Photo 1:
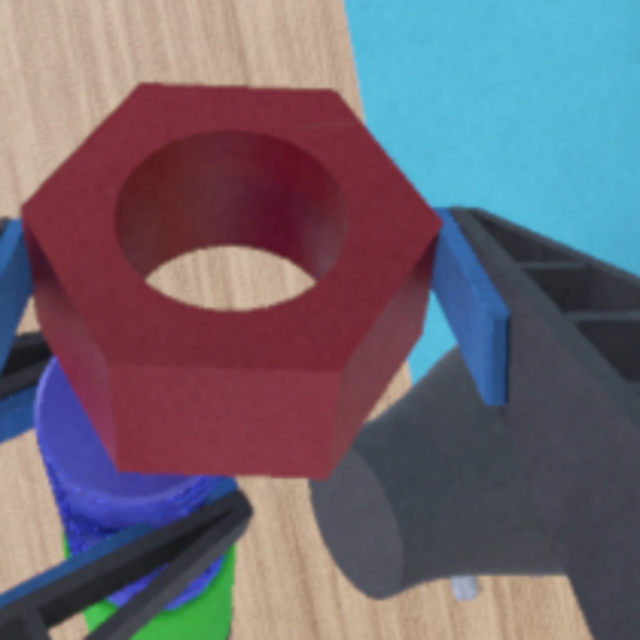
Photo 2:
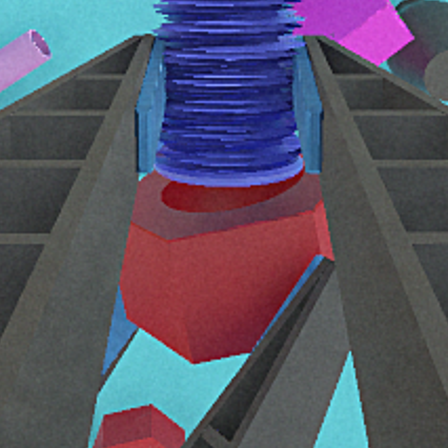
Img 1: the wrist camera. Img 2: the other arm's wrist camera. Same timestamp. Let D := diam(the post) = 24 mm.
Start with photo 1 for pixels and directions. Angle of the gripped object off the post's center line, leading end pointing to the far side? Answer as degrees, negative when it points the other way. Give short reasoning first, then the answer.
Leading end at [229, 329]
20 mm back along its center line: [231, 217]
If it were straight, that would be at [232, 252]
The difference has a component of 37.1 px to the far side
At about 8.6 px/mm, that's 37.1 / 8.6 = 4.3 mm
Its back end leans asin(4.3 / 20) = 12° that way, so its leading end points to the near side
So: -12

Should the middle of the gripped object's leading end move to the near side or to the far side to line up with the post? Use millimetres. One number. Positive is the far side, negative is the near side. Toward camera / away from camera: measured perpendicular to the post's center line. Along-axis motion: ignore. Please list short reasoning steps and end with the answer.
Photo 1: leading end at [229, 329], post at [134, 405]
Photo 2: leading end at [232, 181], post at [228, 168]
Let g be the gap along the axis, d the offset away from photo 1's camera, and s the offset to the right in photo 1
s ≈ 11.3 mm
In photo 1 it looks 7.0 mm out along the axis: 0.35 g + 0.93 d - 0.09 s = 7.0
In photo 2 it looks 2.2 mm out along the axis: 0.97 g - 0.11 d - 0.21 s = 2.2
Solving: g = 5.5 mm, d = 6.6 mm
So: -6.6

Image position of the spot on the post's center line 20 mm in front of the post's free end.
[125, 337]

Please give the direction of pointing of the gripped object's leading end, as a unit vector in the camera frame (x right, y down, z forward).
[-0.03, 0.66, 0.75]

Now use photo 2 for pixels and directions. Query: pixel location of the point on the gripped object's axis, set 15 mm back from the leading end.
[248, 263]

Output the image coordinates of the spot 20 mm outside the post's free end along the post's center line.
[228, 294]

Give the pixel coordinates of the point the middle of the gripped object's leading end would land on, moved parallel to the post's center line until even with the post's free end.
[232, 149]

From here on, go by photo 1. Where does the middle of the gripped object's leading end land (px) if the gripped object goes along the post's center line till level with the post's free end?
[228, 348]
